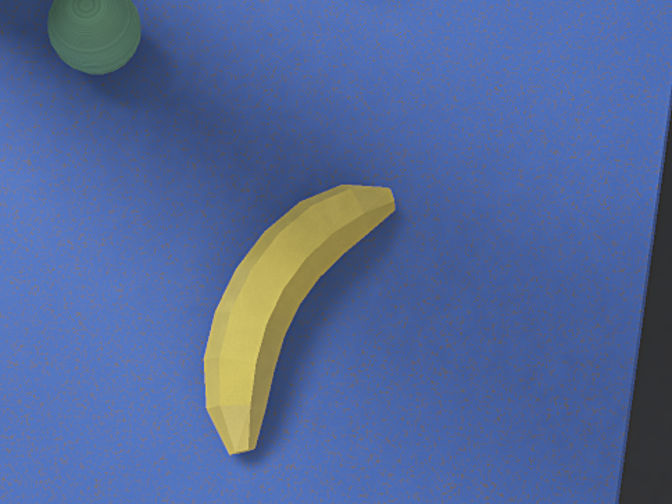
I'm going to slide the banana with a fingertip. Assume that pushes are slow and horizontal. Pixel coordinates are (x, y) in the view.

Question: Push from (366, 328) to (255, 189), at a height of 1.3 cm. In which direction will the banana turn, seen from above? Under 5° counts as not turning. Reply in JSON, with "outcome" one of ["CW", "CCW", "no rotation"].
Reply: {"outcome": "CCW"}
